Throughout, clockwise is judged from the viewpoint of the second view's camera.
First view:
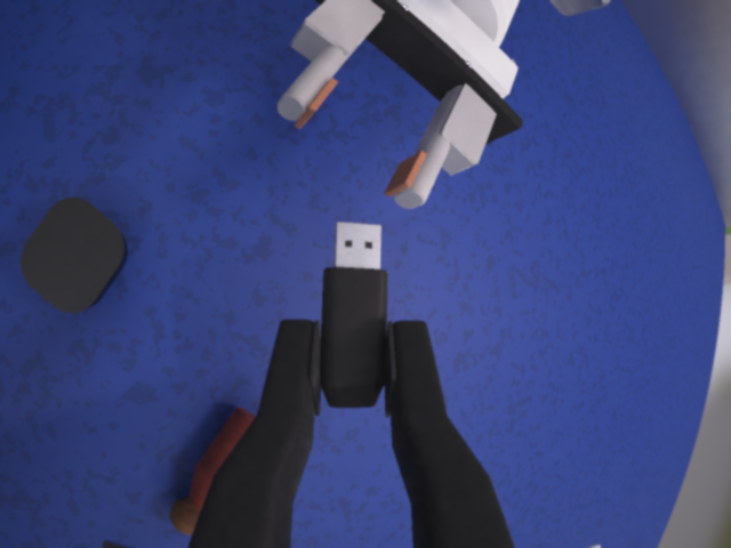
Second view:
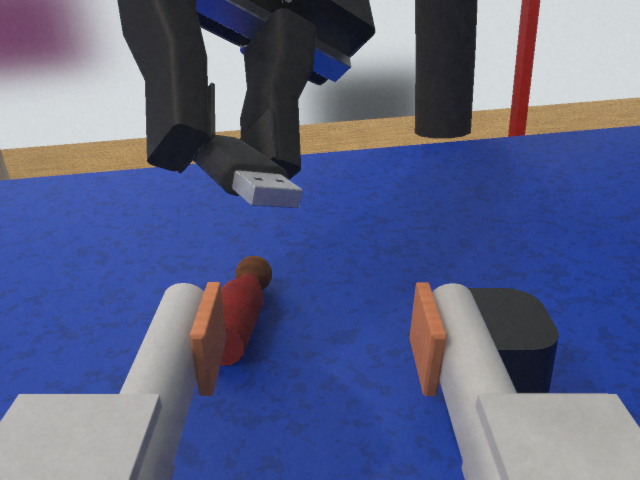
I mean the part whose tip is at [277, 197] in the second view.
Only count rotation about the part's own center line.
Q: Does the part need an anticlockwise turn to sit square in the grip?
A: No

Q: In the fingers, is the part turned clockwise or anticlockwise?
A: Anticlockwise
